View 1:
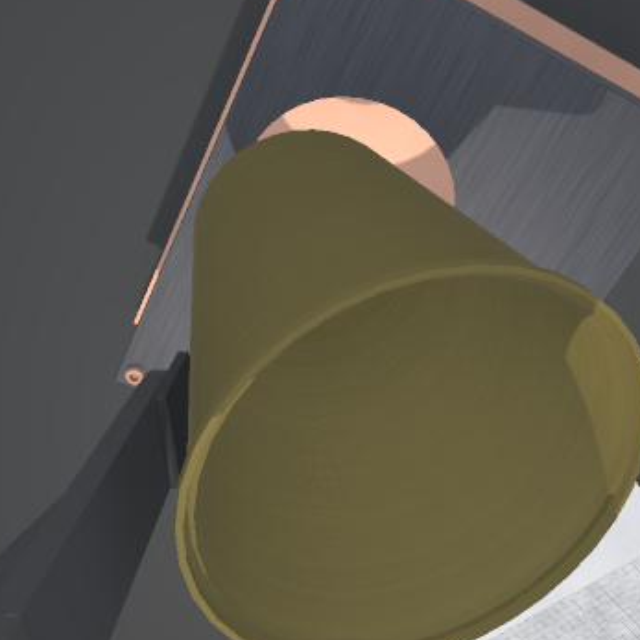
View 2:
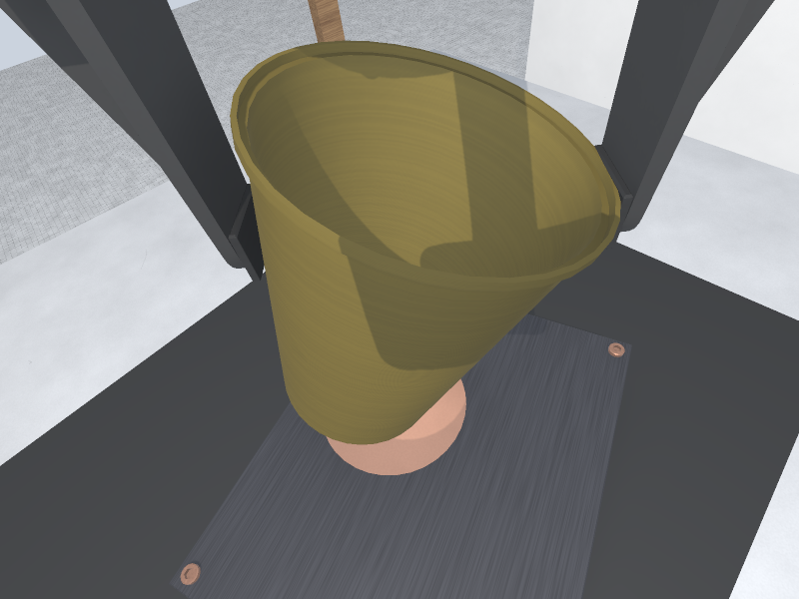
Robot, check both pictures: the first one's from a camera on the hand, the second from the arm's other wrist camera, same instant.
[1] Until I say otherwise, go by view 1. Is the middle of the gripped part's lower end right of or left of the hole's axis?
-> left

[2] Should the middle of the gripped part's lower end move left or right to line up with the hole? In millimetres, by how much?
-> right, 8.5 mm
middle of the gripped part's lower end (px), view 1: (305, 233)
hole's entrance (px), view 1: (348, 202)
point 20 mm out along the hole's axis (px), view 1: (341, 231)
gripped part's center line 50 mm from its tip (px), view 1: (357, 334)
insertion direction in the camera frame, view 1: [-0.02, -0.44, 0.90]
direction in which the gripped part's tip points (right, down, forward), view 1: [-0.35, -0.42, 0.83]
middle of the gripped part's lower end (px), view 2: (360, 370)
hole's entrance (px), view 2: (392, 399)
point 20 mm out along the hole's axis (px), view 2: (385, 375)
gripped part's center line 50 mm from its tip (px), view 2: (388, 284)
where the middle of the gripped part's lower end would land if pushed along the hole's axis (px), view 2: (371, 398)
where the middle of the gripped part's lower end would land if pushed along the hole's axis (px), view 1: (317, 199)
